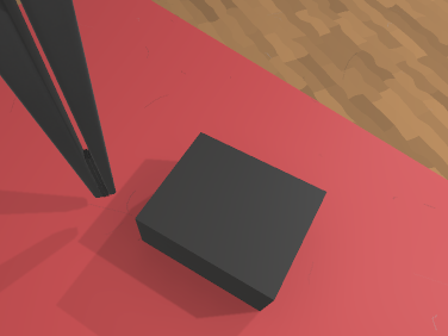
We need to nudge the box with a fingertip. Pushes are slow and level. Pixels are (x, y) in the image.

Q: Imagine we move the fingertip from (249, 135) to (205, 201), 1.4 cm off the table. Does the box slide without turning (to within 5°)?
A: No.

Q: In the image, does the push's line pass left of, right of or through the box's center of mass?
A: Left of it

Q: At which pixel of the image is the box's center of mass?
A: (229, 217)
